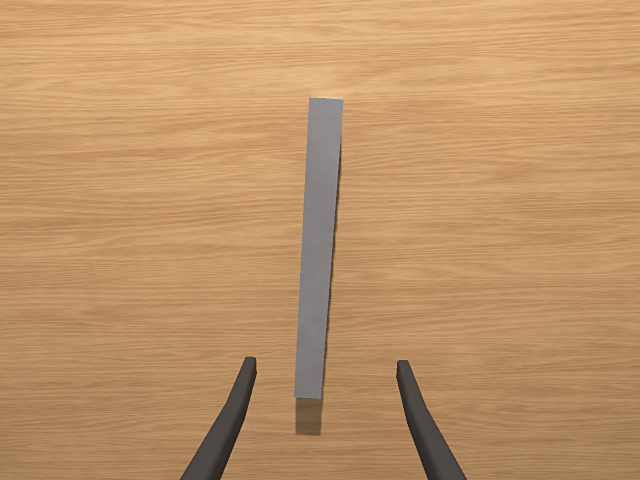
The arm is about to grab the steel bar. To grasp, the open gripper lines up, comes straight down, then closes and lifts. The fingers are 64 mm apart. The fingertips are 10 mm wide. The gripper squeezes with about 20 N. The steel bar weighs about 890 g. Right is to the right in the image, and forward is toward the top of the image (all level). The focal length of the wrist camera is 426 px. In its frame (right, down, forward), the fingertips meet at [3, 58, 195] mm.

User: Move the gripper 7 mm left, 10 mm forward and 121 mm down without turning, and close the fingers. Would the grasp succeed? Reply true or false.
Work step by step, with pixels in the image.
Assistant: Open fingertips: [274, 252] and [363, 253]
Their height above the table: 5 mm
Way in: clear.
The fingers overlap it by 21 mm from their tips.
Width at the pads: 20 mm
Once gripped, the pads press on it head-on.
Weight: about 890 g
Center of mass: [316, 259], 2 mm horizontally from the middle of where it's gripped
The pads can hold that.
Answer: true

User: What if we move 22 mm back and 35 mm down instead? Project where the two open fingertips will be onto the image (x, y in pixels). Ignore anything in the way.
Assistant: [268, 361] and [385, 364]

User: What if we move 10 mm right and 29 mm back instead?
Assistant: [280, 418] and [414, 421]
